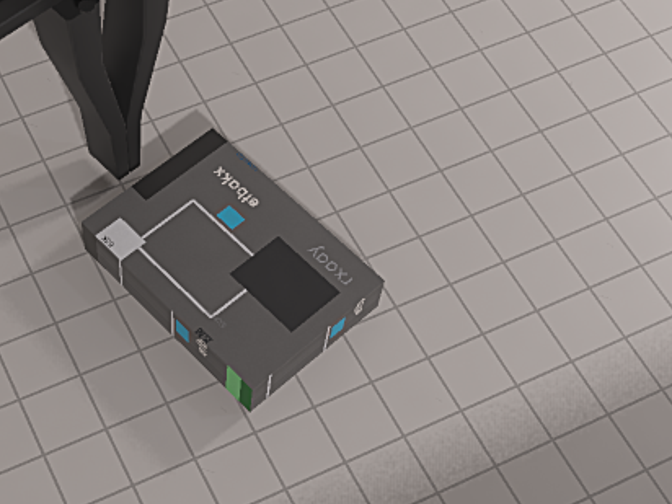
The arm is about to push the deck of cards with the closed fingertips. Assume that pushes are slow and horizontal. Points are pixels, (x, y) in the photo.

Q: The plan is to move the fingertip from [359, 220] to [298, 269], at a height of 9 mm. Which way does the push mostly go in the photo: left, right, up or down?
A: left

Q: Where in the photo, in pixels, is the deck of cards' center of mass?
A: [230, 264]

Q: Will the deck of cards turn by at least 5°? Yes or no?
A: Yes
